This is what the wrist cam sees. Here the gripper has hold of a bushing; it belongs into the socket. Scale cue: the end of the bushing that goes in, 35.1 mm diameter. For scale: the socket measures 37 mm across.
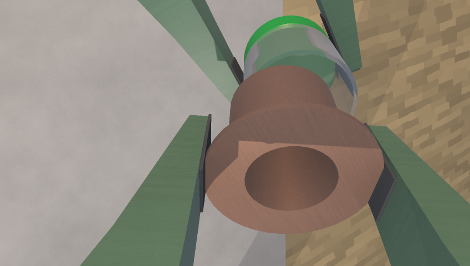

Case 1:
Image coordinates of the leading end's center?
(281, 111)
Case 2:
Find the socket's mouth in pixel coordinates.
(299, 104)
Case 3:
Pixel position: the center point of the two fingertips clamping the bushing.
(284, 138)
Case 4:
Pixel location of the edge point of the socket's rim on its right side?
(353, 91)
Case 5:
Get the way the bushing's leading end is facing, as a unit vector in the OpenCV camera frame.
[0.03, -0.62, 0.79]
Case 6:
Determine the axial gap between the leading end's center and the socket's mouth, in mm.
4.3 mm
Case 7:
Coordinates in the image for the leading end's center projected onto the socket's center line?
(301, 110)
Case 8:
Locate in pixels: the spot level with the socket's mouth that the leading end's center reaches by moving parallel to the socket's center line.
(280, 105)
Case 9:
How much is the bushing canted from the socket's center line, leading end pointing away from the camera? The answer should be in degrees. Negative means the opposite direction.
-4
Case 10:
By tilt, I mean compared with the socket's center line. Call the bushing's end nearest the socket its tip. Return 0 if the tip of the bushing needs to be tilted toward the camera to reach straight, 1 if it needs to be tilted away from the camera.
1
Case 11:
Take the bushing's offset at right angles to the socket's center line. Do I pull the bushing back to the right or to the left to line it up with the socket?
right
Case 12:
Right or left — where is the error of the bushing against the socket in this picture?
Left
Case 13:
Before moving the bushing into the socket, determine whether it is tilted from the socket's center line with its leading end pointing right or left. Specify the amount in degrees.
right, 2°
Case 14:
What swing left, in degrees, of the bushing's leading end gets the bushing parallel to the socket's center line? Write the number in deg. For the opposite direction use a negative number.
2
